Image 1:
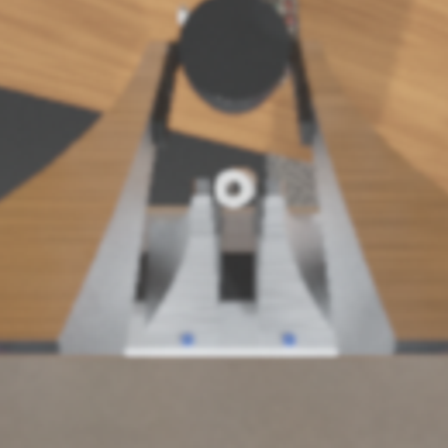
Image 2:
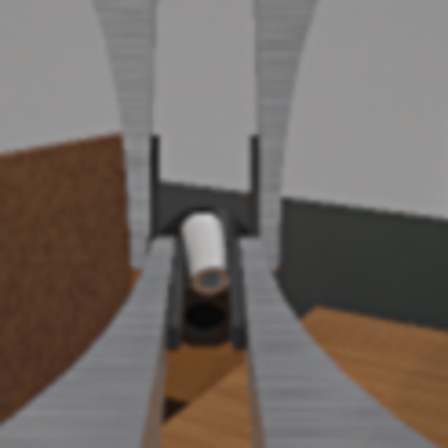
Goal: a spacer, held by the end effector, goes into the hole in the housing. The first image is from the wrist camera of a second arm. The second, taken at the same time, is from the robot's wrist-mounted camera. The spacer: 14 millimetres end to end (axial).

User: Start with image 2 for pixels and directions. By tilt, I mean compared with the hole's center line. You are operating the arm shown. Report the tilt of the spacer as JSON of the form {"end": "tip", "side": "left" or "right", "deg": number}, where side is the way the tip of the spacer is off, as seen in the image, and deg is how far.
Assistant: {"end": "tip", "side": "left", "deg": 8}
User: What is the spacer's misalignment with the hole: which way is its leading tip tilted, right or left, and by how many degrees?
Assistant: Left, 8 degrees
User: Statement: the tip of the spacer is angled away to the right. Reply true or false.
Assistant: false
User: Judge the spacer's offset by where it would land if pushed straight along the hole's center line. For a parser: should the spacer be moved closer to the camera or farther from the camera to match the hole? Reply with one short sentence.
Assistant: It should be moved farther from the camera.
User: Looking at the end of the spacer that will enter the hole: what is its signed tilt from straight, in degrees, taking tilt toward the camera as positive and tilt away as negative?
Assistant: 8°
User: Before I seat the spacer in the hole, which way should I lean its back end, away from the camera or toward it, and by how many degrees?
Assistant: Toward the camera, by 8 degrees.
